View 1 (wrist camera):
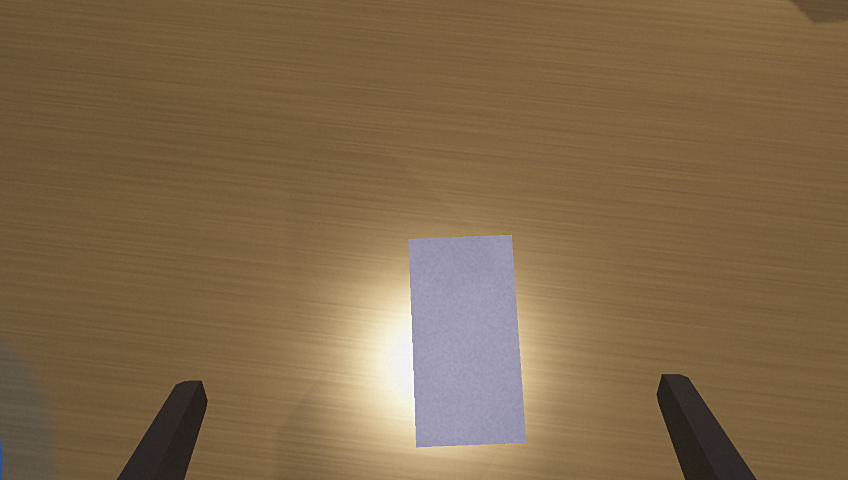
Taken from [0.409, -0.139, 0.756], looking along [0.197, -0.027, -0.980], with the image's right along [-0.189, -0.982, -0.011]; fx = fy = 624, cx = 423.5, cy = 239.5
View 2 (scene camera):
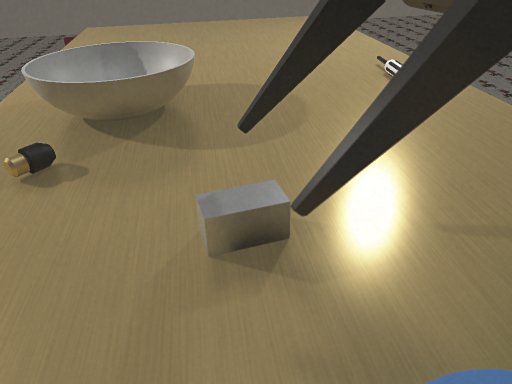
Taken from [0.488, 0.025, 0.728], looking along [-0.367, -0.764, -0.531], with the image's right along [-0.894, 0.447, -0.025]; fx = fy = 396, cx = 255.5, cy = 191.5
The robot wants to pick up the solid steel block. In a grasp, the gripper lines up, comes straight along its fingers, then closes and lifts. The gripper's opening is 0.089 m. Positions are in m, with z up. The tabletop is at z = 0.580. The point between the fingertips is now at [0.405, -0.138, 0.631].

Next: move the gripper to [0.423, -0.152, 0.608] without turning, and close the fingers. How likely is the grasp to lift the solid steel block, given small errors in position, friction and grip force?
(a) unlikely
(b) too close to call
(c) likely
a

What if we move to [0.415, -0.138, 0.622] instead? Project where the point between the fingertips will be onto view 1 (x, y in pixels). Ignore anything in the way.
[422, 339]
